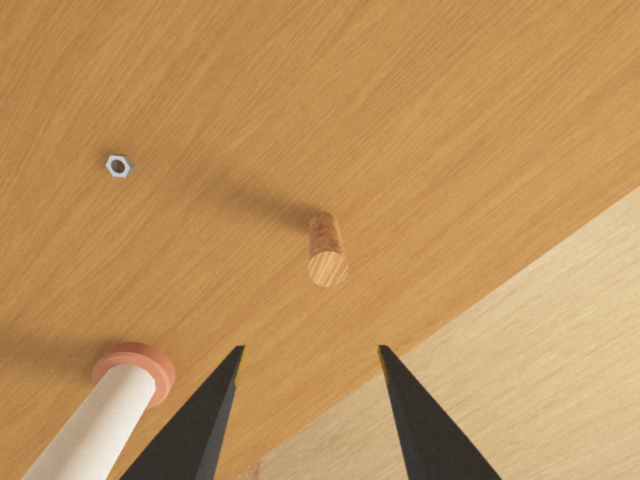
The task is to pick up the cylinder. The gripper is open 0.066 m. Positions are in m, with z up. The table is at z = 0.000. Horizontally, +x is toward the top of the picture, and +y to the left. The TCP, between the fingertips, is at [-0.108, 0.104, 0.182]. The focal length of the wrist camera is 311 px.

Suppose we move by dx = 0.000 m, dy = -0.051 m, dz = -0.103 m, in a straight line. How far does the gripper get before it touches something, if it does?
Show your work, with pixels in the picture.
Path of the gripper's tip: [312, 348] to [375, 260]
Height above the table: 0.182 m to 0.079 m
After 0.090 m, a finger hits the cylinder at [321, 276].
Answer: About 0.090 m

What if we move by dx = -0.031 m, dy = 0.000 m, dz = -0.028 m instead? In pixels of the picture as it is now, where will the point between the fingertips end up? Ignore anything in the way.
[312, 357]

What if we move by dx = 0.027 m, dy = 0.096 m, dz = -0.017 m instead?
[126, 285]

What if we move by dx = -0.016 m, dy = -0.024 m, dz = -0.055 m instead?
[346, 311]

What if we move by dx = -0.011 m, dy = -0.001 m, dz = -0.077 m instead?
[314, 288]
